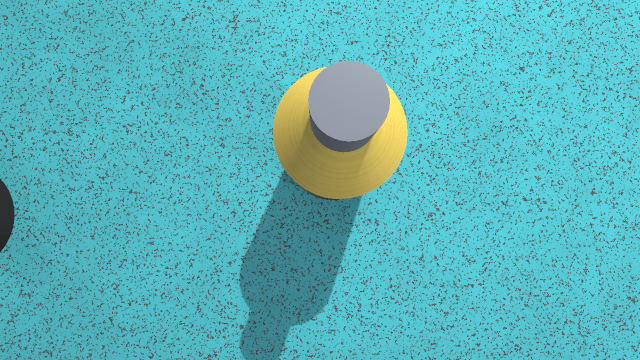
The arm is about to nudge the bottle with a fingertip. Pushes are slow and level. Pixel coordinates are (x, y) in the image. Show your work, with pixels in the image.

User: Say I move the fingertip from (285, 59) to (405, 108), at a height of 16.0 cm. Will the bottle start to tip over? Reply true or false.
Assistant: Center of mass: (335, 147)
The push is 16.0 cm up, and the edge of the base is 3.3 cm past the center of mass.
Tipping takes table friction over about 0.2, and most tables have more.
Answer: true
